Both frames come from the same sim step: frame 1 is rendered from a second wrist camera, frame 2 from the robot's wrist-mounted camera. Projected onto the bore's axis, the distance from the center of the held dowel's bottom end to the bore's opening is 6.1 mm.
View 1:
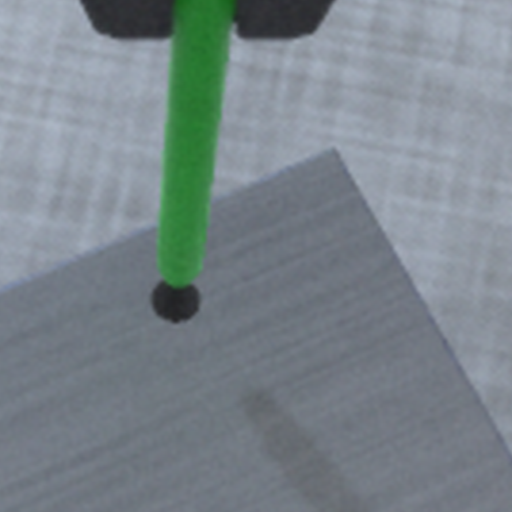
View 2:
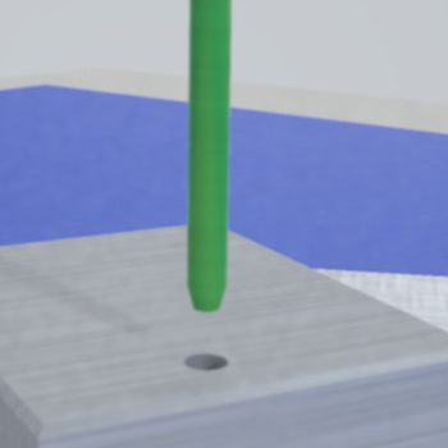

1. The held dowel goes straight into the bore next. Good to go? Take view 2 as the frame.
Yes. It's lined up and straight, so push it straight in.
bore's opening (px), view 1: (175, 299)
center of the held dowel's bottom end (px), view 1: (178, 273)
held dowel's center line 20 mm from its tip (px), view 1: (188, 170)
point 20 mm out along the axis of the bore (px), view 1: (185, 205)
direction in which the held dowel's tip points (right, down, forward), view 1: [0.00, 0.36, 0.93]
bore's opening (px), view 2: (205, 362)
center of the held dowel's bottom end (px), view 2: (206, 307)
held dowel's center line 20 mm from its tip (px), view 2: (208, 124)
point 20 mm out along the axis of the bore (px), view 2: (207, 181)
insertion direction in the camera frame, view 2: [0.00, 0.98, 0.18]
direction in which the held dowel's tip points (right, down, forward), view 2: [0.00, 0.98, 0.19]
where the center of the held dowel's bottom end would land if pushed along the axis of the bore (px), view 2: (205, 361)
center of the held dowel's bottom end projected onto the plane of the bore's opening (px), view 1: (175, 299)
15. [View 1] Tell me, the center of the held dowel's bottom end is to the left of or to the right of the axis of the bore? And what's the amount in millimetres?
0 mm
